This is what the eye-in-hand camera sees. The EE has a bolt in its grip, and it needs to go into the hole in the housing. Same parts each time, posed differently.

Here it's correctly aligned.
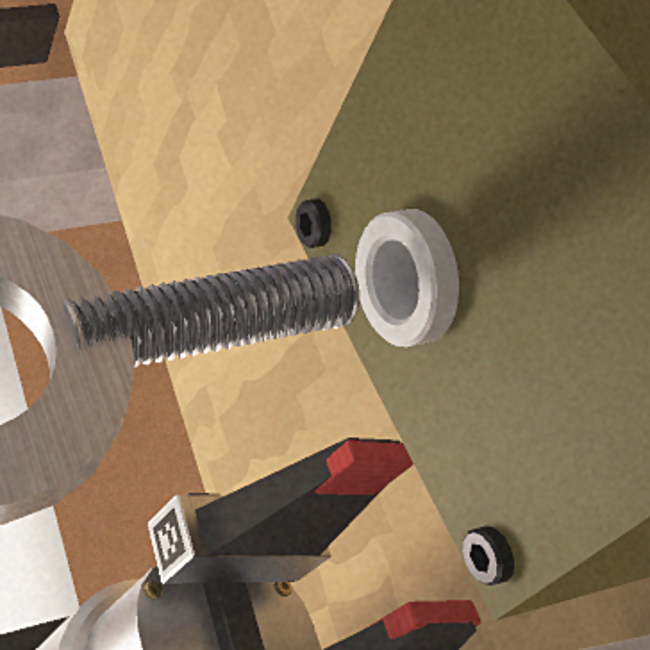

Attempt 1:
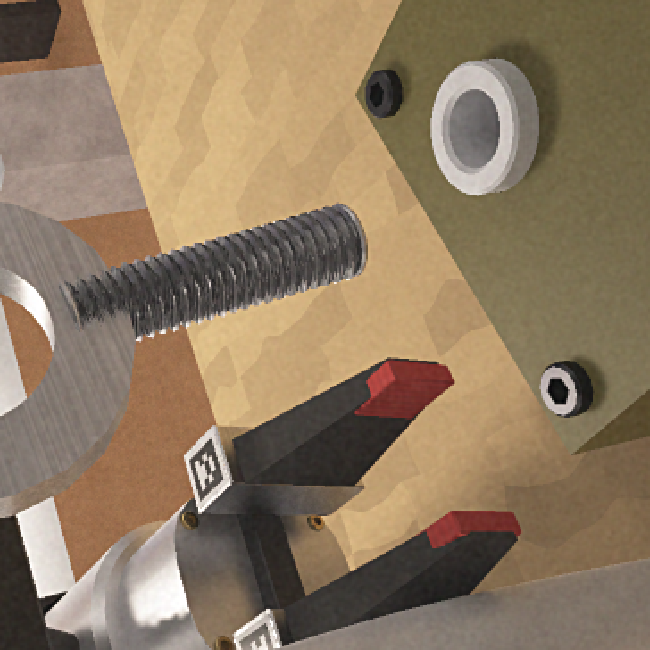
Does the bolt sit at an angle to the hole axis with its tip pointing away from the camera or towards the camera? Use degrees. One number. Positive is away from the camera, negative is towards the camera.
-4

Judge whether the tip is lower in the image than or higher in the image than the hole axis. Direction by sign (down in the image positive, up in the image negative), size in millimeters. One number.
9.6

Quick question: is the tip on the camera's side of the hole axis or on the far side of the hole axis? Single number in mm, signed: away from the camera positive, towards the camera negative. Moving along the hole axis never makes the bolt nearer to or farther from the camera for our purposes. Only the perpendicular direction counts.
-6.0

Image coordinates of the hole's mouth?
(469, 129)

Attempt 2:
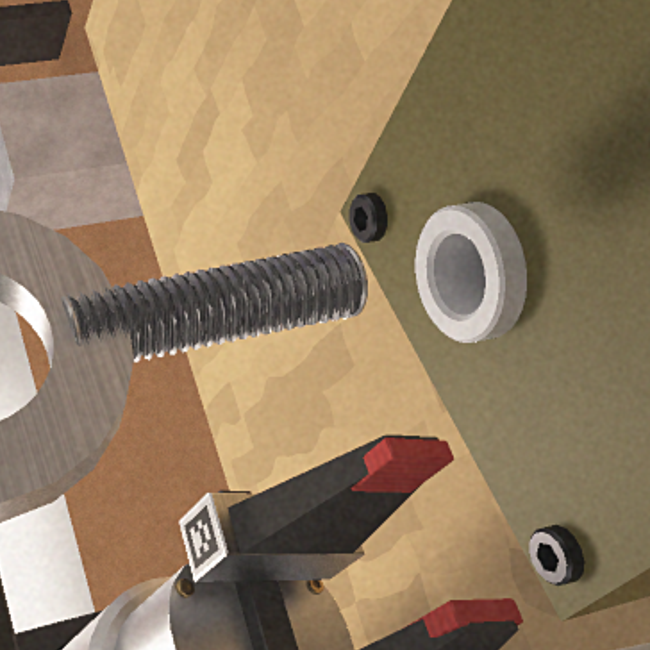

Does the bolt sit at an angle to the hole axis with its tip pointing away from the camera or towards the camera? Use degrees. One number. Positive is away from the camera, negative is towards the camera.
-2

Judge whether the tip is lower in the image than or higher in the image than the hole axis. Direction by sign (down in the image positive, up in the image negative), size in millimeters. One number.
-1.6

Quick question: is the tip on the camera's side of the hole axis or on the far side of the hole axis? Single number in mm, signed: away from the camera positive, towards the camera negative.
0.8

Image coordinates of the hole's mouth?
(454, 275)
